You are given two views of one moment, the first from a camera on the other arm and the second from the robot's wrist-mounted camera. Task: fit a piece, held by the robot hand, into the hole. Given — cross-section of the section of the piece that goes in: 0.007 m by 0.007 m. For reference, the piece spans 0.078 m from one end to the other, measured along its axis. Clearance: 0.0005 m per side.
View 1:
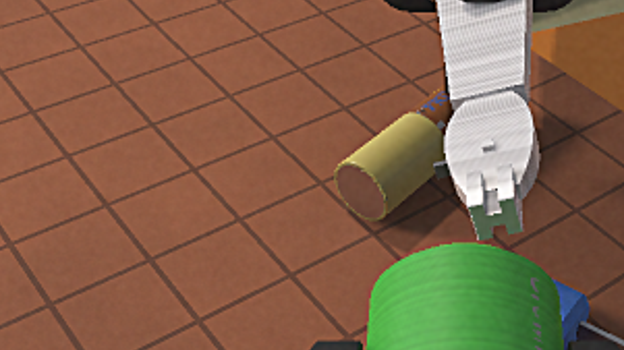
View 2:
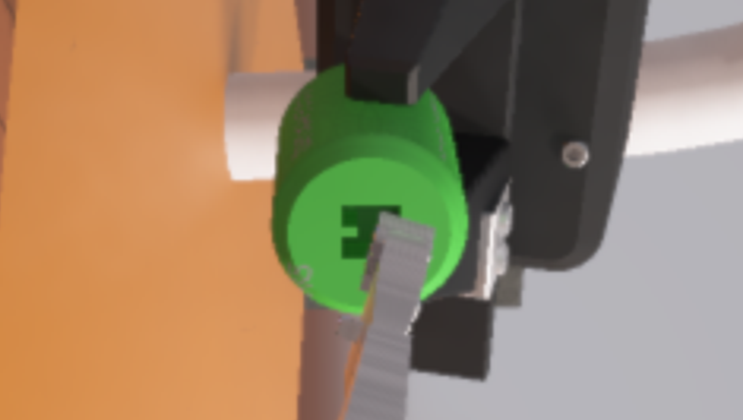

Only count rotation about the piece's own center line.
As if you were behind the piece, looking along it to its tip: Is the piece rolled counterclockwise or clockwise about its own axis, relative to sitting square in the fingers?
clockwise
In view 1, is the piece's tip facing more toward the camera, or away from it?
toward
